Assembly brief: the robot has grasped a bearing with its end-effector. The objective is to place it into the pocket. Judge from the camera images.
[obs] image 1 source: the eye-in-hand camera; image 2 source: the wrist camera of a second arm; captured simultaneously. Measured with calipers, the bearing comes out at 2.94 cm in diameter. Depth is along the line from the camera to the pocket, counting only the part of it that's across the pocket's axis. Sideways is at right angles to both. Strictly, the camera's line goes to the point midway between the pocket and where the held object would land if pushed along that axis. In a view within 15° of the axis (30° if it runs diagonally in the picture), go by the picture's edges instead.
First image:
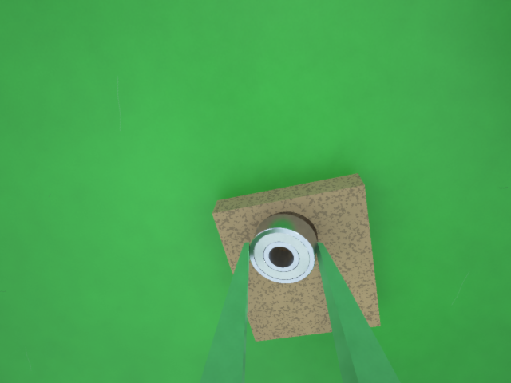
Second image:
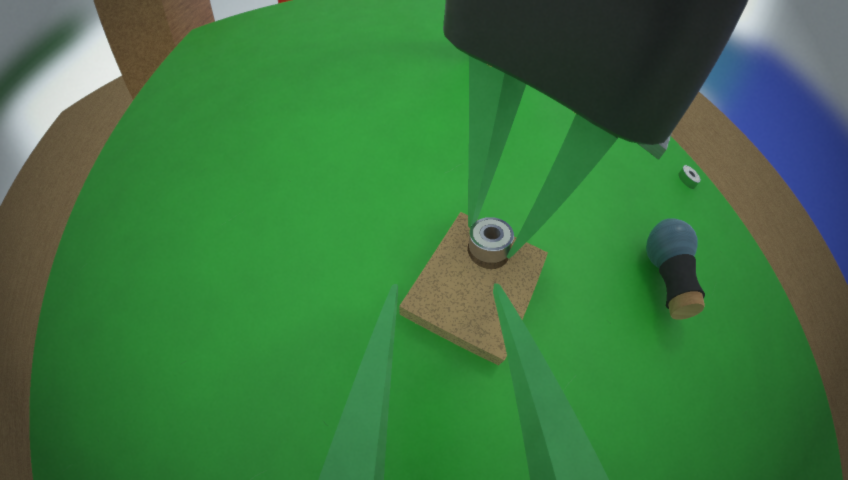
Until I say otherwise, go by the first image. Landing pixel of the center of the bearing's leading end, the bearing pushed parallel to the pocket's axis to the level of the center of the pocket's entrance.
(285,236)

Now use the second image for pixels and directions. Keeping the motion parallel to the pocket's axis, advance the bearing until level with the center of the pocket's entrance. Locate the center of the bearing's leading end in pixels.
(489,248)

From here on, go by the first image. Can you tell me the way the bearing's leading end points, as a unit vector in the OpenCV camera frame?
[0.22, -0.43, 0.88]

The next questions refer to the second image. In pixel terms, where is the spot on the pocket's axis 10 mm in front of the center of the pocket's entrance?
(492,242)

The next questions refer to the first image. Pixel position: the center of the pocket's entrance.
(286,238)

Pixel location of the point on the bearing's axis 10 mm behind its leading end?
(282,253)

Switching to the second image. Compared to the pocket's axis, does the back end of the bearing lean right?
No

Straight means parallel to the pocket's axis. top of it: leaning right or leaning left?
left

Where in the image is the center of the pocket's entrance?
(488,250)

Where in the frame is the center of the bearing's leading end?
(490,245)

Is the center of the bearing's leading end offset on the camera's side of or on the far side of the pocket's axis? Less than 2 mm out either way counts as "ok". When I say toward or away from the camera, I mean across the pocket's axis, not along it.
ok

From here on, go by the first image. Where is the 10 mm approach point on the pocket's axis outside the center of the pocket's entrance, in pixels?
(286,250)

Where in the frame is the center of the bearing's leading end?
(285,241)

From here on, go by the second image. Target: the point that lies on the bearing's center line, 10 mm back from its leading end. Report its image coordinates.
(491,235)

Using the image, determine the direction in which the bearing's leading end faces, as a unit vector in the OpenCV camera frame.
[0.08, 0.65, 0.75]

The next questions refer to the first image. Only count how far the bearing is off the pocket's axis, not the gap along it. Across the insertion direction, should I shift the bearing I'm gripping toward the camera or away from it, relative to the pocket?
I should shift it away from the camera.

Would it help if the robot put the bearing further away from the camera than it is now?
Yes
